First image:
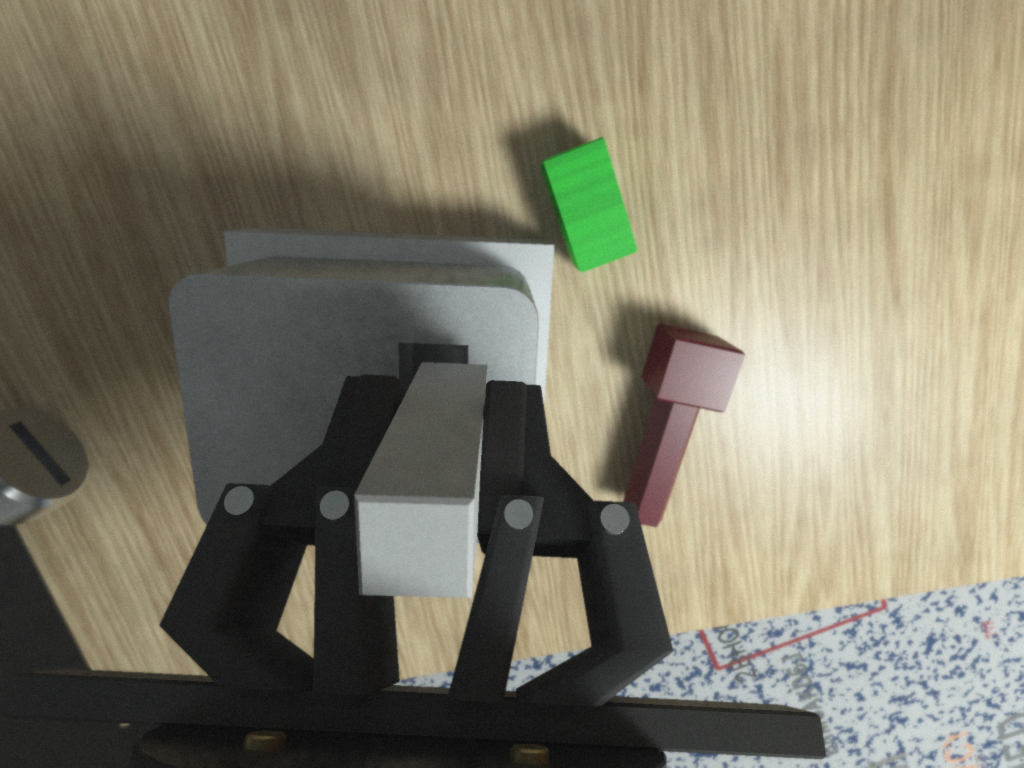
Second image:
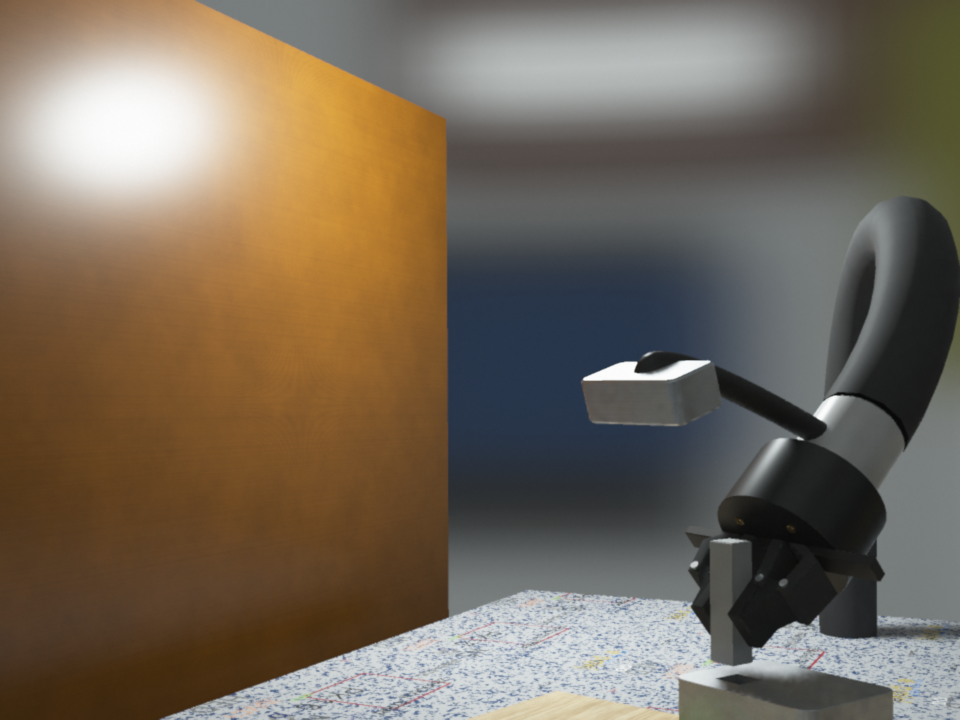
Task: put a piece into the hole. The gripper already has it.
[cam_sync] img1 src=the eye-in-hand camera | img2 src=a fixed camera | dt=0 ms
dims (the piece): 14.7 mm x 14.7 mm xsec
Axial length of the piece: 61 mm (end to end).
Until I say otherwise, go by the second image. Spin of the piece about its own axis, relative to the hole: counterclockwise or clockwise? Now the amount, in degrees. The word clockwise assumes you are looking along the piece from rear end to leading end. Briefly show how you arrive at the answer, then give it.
Across its leading end, its midline runs from (721, 659) to (741, 664)
Matched to the hole, that would run from (721, 659) to (741, 664)
So it's rolled about 0°
Answer: 0 degrees
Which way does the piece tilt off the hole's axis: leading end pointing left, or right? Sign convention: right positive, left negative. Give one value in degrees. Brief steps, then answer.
Leading end at (731, 662)
50 mm back along its center line: (730, 562)
If it were straight, that would be at (730, 562)
The difference has a component of 0.7 px right
At about 2.02 px/mm, that's 0.7 / 2.02 = 0.3 mm
Its rear end leans asin(0.3 / 50) = 0° that way
Answer: 0
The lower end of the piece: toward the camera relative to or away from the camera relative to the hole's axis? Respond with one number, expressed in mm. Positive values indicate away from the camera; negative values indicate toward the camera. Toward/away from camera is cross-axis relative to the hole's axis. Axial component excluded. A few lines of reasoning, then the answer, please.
The second image: leading end at (731, 662), hole at (738, 679)
The first image: leading end at (454, 393), hole at (433, 377)
Let g be the gap along the axis, d the offset away from the second image's camera, and s the offset to the right in the second image
s ≈ -3.2 mm
In the second image it looks 8.1 mm out along the axis: 0.97 g + 0.23 d = 8.1
In the first image it looks 5.8 mm across the axis (right is positive): 0.88 d - 0.47 s = 5.8
Solving: g = 7.2 mm, d = 4.9 mm
Answer: 4.9
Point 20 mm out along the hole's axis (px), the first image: (422, 405)
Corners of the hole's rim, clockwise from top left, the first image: (398, 342), (468, 345), (467, 410), (399, 408)
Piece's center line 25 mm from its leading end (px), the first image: (443, 436)
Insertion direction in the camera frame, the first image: [-0.02, -0.30, 0.95]
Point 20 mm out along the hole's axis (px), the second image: (737, 638)
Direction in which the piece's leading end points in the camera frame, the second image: [0.00, 1.00, -0.04]
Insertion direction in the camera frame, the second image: [0.01, 1.00, -0.05]
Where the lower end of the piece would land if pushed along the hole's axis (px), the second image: (731, 676)
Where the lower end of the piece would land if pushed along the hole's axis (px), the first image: (457, 384)
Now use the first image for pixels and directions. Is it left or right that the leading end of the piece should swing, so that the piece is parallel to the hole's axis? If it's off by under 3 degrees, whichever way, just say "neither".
neither
